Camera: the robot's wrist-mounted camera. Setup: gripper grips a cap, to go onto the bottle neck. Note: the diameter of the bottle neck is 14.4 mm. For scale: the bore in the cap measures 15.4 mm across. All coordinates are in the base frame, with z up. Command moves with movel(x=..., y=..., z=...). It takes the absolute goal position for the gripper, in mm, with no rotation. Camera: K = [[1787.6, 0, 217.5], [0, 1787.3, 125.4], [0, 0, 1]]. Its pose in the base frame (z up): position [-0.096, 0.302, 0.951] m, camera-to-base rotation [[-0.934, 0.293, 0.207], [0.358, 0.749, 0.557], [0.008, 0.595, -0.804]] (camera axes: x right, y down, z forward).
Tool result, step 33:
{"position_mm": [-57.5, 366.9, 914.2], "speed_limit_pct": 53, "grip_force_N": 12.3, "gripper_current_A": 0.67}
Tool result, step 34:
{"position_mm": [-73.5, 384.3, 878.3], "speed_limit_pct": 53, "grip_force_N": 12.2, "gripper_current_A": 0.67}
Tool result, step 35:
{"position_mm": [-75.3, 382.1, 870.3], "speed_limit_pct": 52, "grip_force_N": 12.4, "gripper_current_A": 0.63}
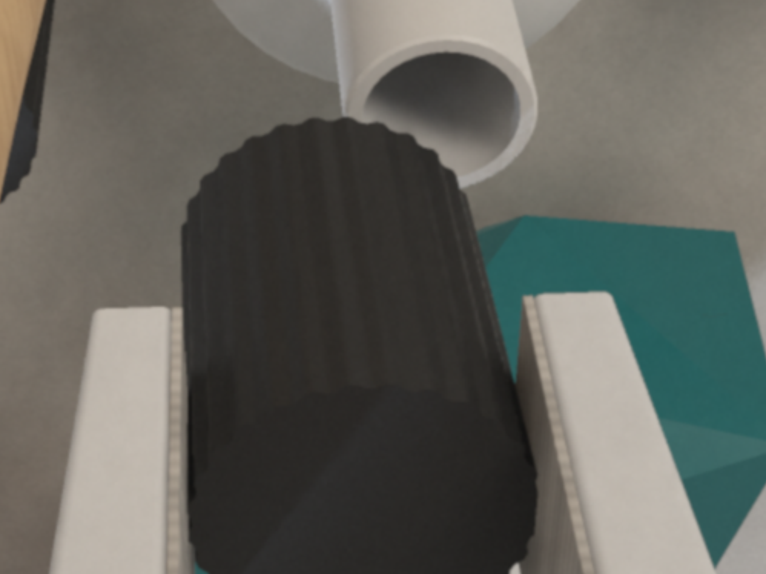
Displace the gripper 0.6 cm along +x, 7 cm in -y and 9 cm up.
movel(x=-69.3, y=312.1, z=960.3)
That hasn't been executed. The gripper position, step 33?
[-57.5, 366.9, 914.2]
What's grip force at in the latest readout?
12.4 N
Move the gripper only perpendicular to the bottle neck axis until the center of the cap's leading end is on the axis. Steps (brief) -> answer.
Now at [-75.3, 382.1, 870.3]
Move by [-10.0, -1.6, 0.0]
x: -75.3 - 10.0 = -85.3
y: 382.1 - 1.6 = 380.5
z: 870.3 + 0.0 = 870.3
Answer: movel(x=-85.3, y=380.5, z=870.3)
